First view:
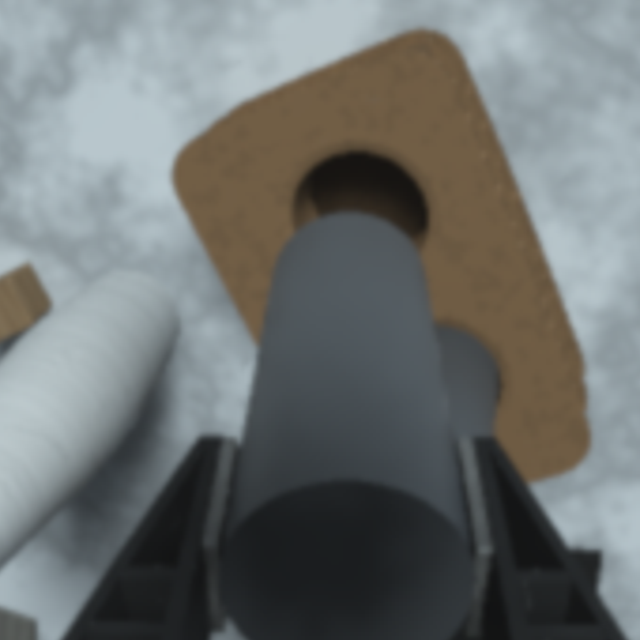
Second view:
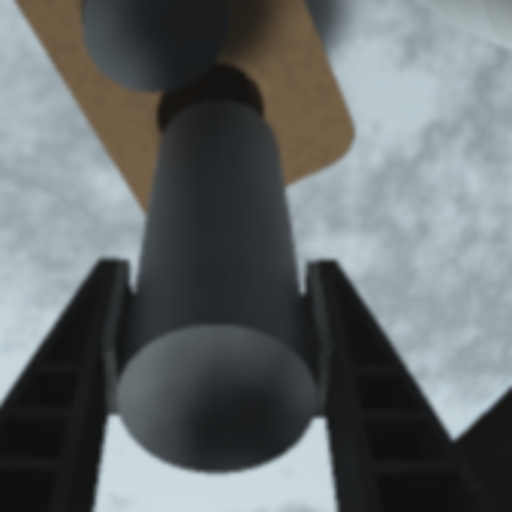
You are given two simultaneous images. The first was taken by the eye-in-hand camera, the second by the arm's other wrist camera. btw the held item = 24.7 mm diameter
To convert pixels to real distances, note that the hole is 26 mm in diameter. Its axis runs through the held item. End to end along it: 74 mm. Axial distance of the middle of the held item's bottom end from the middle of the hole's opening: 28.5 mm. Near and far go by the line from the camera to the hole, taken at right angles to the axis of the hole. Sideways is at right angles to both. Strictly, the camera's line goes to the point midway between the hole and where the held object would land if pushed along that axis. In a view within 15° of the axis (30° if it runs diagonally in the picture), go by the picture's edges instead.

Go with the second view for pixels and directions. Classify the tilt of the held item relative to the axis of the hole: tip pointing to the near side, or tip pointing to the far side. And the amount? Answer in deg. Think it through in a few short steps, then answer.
Tip at [218, 157]
50 mm back along its center line: [217, 295]
If it were straight, that would be at [272, 294]
The difference has a component of 17.4 px to the near side
At about 5.47 px/mm, that's 17.4 / 5.47 = 3.2 mm
Its rear end leans asin(3.2 / 50) = 4° that way, so its tip points to the far side
Final answer: 4° to the far side
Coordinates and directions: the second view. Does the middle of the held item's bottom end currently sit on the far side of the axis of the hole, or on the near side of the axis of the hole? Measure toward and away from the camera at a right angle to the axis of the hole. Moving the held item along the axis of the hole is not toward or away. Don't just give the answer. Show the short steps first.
The second view: tip at [218, 157], hole at [211, 115]
The first view: tip at [349, 285], hole at [359, 218]
Let g be the gap along the axis, d the offset away from the second view's camera, and s the offset to the right in the second view
s ≈ -2.1 mm
In the second view it looks 8.4 mm out along the axis: 0.39 g + 0.92 d + 0.01 s = 8.4
In the first view it looks 10.3 mm out along the axis: 0.35 g - 0.65 d + 0.67 s = 10.3
Solving: g = 28.2 mm, d = -2.8 mm
Final answer: Near side
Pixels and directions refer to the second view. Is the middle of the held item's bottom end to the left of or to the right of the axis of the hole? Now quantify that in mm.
2.1 mm left
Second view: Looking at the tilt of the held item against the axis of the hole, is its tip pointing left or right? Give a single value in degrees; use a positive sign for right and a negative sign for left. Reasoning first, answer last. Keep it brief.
Tip at [218, 157]
50 mm back along its center line: [217, 295]
If it were straight, that would be at [272, 294]
The difference has a component of 51.1 px left
At about 6.75 px/mm, that's 51.1 / 6.75 = 7.6 mm
Its rear end leans asin(7.6 / 50) = 9° that way, so its tip points right
Final answer: +9
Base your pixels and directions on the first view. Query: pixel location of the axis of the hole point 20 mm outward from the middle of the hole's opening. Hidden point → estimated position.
[340, 255]
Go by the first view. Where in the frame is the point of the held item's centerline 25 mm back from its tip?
[348, 354]
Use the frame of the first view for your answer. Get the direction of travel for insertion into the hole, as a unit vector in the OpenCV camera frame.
[0.18, -0.58, 0.79]
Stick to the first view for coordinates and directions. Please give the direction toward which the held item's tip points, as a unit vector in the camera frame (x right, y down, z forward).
[0.01, -0.60, 0.80]
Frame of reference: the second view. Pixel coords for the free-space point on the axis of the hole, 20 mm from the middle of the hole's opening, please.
[225, 148]
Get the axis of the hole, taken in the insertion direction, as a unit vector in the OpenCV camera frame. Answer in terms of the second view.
[-0.15, -0.60, 0.79]
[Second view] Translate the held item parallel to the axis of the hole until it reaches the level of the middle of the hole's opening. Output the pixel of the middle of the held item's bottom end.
[199, 108]
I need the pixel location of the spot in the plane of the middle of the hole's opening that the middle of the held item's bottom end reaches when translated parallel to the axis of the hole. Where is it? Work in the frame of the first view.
[374, 229]
